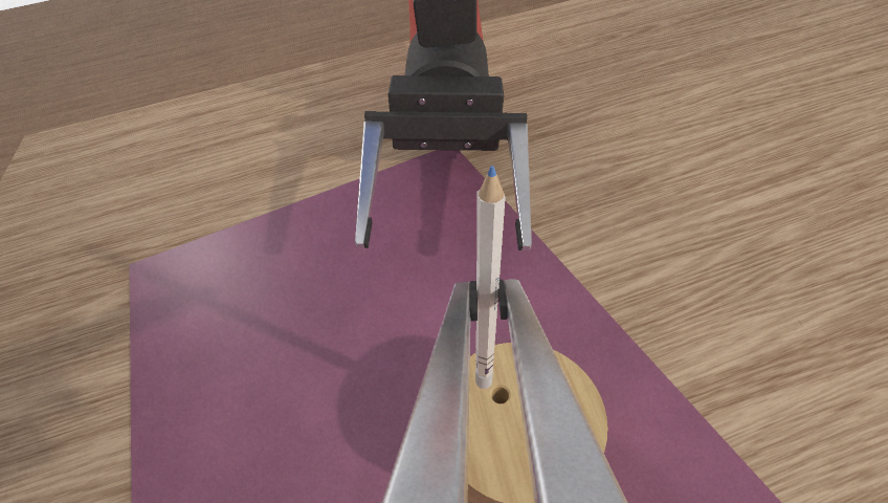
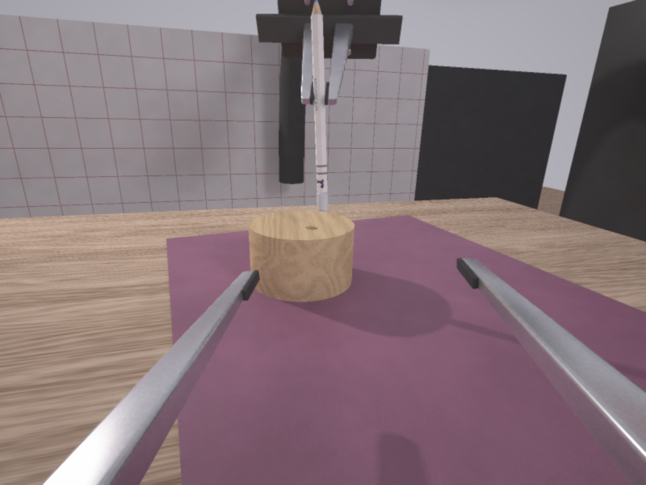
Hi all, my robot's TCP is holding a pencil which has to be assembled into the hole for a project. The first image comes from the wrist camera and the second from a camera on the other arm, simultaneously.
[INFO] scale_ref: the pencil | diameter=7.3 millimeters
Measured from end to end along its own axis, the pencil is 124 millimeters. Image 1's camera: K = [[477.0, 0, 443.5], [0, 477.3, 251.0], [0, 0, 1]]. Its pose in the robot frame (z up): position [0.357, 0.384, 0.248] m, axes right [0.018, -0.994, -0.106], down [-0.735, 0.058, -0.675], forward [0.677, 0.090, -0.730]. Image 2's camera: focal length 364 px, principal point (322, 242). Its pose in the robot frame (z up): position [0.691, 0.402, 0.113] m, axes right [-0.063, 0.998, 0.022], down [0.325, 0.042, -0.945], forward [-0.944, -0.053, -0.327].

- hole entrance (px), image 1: (500, 394)
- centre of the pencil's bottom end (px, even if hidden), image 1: (483, 381)
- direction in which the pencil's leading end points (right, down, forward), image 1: [0.05, 0.63, 0.78]
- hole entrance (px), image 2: (312, 227)
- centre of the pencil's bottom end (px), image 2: (322, 210)
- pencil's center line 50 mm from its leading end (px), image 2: (320, 131)
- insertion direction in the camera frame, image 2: [-0.02, 0.94, 0.33]
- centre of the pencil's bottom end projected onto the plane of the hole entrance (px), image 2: (322, 228)
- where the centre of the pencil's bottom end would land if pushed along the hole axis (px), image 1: (485, 394)
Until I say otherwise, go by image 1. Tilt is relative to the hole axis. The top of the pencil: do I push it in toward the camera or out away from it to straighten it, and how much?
Out away from the camera, 4 degrees
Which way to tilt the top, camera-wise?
Away from the camera.
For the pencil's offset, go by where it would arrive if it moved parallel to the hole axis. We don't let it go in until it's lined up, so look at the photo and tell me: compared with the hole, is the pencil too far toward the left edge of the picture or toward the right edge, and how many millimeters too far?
Toward the left edge, 6.9 mm
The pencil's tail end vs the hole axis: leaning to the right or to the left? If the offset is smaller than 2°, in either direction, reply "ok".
right
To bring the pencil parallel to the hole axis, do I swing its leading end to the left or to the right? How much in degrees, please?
right, 3°
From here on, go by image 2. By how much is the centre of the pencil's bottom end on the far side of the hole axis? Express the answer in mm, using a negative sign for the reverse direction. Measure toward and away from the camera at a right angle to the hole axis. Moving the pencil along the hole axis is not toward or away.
-0.7
